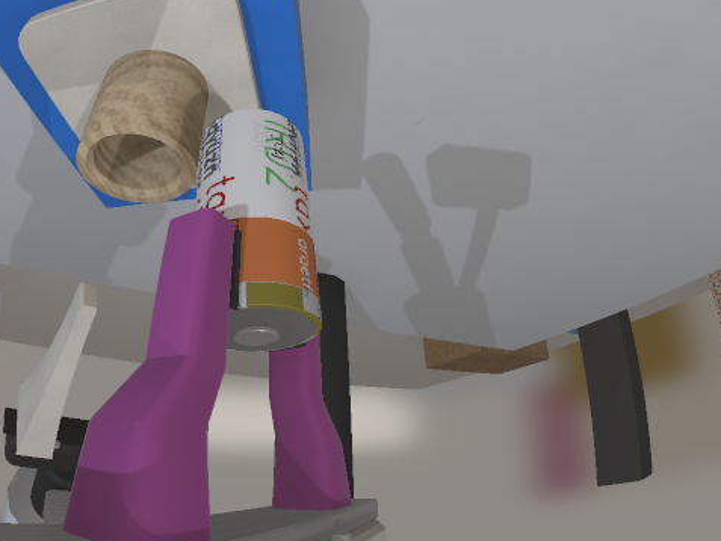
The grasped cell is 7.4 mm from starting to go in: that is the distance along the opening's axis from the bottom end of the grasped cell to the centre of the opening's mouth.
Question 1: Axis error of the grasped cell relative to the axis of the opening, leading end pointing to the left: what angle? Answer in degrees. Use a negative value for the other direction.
2
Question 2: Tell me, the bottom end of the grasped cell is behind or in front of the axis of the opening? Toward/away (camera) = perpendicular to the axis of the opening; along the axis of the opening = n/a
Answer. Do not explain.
in front
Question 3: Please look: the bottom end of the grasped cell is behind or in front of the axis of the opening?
in front
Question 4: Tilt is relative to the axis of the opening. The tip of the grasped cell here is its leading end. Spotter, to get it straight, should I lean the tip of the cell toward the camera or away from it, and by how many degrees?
Toward the camera, 4°
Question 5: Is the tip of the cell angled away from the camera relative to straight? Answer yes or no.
yes
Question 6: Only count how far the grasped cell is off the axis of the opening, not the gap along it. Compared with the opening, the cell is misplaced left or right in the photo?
Right
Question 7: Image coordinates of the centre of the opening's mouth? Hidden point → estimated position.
(135,168)
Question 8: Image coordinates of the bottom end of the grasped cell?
(251,146)
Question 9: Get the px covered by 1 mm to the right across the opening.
3.2
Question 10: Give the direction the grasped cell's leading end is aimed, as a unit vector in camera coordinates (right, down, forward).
[-0.06, -0.89, 0.44]
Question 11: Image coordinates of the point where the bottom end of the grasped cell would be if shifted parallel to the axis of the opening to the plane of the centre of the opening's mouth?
(252,125)
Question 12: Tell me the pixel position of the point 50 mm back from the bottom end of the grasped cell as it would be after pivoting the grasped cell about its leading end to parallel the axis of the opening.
(243,337)
